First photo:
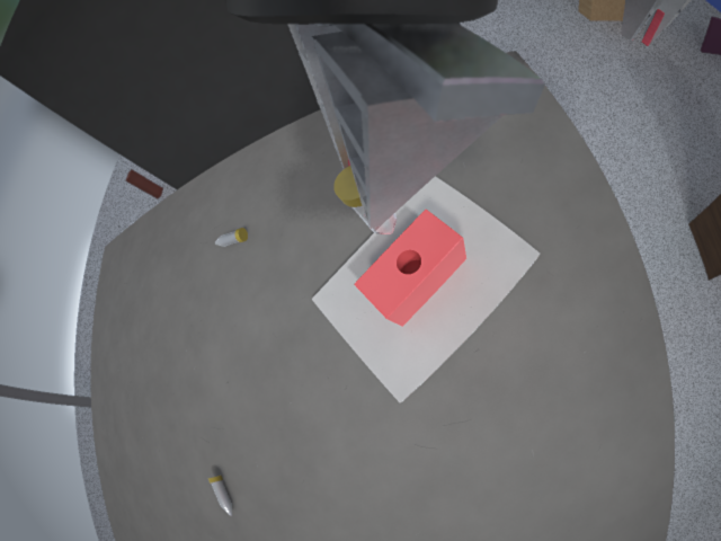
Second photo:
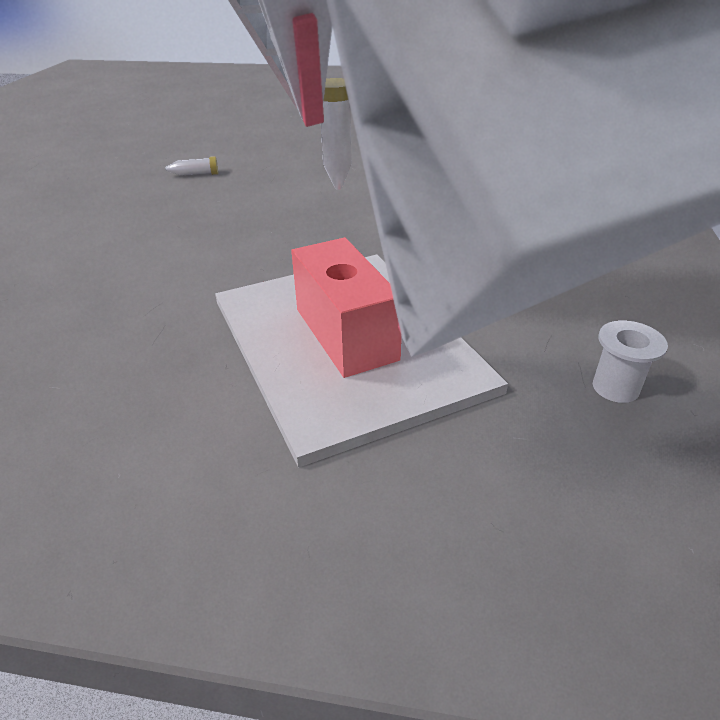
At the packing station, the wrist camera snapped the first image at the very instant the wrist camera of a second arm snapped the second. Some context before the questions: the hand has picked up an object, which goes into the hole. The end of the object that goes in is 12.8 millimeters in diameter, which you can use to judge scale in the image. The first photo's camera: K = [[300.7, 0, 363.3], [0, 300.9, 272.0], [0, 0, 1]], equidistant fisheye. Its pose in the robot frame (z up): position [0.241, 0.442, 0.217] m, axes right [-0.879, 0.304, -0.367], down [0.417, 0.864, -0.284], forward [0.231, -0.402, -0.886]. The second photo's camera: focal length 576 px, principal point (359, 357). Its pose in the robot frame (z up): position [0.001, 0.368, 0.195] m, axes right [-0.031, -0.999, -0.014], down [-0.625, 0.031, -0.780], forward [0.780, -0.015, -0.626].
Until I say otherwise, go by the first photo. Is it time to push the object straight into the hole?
No. Move the object 1.5 mm to the left. Then slide it straight in.
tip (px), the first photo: (390, 231)
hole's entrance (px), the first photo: (408, 262)
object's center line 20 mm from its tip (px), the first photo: (376, 212)
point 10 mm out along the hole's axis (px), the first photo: (404, 256)
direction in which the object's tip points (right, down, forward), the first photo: [0.37, 0.28, 0.89]
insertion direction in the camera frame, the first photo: [0.37, 0.28, 0.89]
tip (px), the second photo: (338, 188)
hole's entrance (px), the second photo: (341, 271)
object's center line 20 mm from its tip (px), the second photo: (336, 144)
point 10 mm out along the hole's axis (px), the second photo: (341, 254)
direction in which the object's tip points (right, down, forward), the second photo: [0.02, 0.78, 0.63]
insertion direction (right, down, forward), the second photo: [0.01, 0.78, 0.63]
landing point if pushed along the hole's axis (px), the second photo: (341, 273)
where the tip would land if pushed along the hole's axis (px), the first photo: (411, 260)
